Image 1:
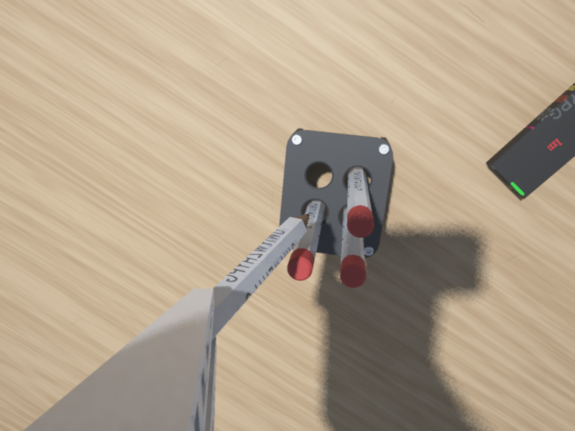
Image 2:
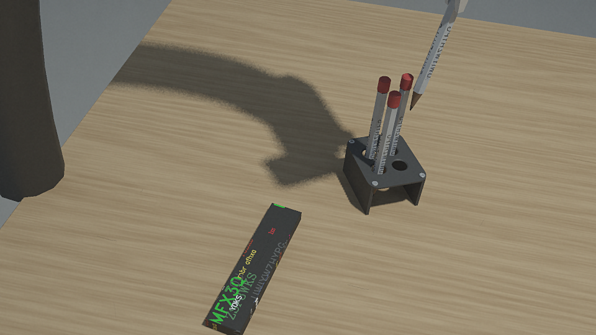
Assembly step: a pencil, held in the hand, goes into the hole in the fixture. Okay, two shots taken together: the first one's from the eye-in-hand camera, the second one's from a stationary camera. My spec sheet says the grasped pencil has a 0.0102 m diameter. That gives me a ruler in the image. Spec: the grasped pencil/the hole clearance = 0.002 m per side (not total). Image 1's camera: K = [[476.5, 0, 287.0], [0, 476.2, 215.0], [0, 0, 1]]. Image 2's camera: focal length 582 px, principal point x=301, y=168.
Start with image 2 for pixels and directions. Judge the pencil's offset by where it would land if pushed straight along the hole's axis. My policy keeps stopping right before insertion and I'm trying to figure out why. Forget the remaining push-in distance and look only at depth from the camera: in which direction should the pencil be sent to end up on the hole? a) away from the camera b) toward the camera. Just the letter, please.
b

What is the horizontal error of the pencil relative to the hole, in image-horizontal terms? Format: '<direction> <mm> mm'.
left 2.9 mm

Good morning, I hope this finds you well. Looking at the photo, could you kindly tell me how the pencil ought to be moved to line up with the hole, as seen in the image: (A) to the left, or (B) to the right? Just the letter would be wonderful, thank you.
B

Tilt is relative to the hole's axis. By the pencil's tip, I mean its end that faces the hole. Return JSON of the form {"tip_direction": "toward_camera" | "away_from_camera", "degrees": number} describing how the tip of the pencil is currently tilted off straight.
{"tip_direction": "toward_camera", "degrees": 8}

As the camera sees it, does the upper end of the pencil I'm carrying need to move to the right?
No
